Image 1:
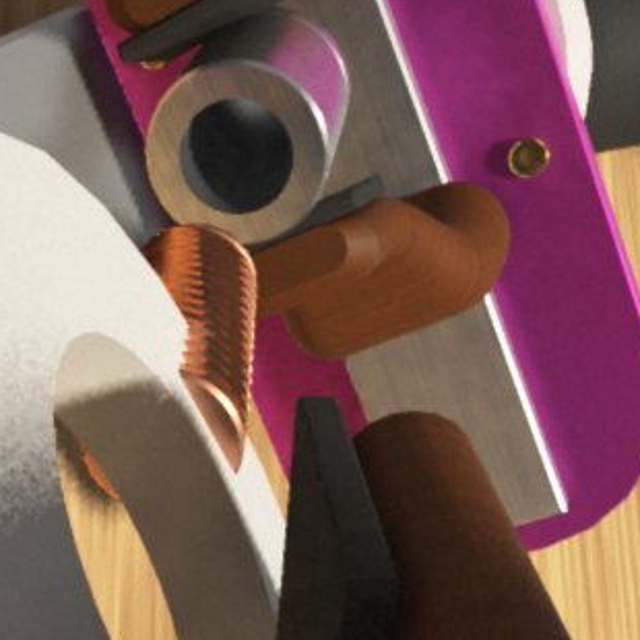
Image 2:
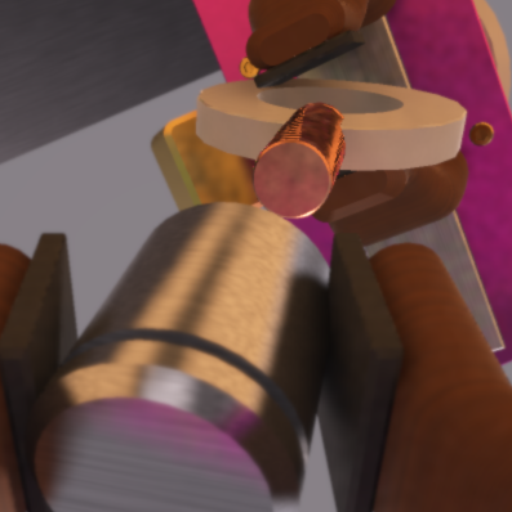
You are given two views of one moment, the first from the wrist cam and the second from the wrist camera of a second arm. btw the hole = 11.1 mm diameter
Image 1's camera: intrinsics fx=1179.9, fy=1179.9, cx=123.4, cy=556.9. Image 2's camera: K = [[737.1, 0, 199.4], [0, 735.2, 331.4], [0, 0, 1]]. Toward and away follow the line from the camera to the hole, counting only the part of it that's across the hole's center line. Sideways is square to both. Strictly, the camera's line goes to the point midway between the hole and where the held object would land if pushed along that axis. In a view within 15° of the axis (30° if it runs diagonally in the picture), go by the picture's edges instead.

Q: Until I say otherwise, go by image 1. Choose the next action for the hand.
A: Swing the held eye bolt's back end 5° to the left and 5° further from the camera, pivoting on its tip. Shift the held eye bolt 1.4 mm to the left and 0.6 mm further from the camera. Then guide it straight in.
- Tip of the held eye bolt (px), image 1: x=193, y=284
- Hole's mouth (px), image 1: x=235, y=158
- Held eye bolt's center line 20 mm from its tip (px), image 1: x=170, y=401
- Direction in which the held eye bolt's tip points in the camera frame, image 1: [0.12, -0.56, 0.82]
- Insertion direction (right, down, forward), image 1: [0.23, -0.58, 0.78]
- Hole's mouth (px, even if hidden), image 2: x=233, y=295
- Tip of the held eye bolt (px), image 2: x=290, y=180
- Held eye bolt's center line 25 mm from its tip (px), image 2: x=316, y=136
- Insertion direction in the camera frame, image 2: [-0.25, 0.55, -0.80]
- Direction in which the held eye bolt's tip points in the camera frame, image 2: [-0.26, 0.44, -0.86]
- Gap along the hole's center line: 29.7 mm
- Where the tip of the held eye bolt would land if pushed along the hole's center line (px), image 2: x=241, y=309
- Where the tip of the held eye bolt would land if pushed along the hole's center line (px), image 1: x=251, y=159
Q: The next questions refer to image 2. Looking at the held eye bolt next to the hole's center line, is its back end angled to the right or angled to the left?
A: Right
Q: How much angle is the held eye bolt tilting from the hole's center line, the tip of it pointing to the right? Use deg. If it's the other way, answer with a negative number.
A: -3
